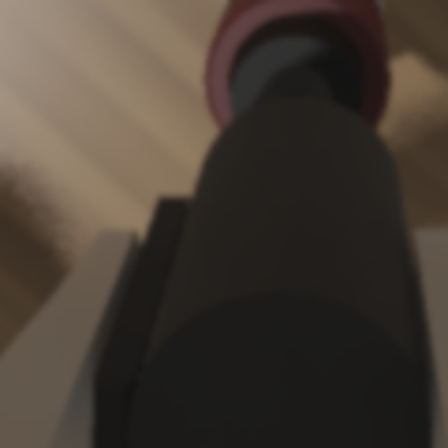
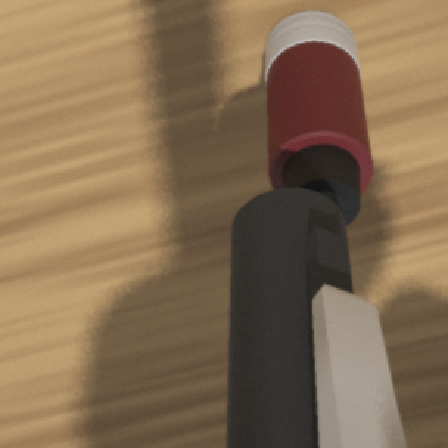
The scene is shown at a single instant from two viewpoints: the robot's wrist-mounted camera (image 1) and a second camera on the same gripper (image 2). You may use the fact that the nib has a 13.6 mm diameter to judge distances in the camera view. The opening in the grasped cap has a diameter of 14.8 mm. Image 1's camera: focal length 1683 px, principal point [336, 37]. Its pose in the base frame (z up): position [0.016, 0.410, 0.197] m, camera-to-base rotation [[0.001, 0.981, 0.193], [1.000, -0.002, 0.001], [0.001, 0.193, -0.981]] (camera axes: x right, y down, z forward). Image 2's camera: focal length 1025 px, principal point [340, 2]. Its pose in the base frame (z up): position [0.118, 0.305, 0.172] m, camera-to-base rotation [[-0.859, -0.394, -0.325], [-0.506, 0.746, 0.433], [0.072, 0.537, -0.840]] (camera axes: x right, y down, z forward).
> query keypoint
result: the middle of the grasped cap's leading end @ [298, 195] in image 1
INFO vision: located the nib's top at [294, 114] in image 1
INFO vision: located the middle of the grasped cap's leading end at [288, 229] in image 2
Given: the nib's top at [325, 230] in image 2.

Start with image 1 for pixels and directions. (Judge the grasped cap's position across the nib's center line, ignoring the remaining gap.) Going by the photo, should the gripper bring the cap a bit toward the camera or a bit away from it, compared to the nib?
A bit toward the camera, 7 mm.

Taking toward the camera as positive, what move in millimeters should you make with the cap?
7 mm
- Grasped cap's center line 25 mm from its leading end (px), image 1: [291, 291]
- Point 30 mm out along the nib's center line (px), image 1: [285, 214]
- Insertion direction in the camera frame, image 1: [0.00, -0.19, 0.98]
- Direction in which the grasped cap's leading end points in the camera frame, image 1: [0.00, -0.19, 0.98]
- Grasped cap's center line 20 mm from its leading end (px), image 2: [293, 331]
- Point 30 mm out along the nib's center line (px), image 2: [338, 388]
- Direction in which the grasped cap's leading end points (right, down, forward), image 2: [-0.07, -0.54, 0.84]
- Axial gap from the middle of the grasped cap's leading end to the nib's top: 2 mm
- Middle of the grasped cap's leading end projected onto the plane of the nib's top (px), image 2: [288, 218]
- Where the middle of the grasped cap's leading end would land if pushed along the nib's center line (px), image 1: [299, 187]
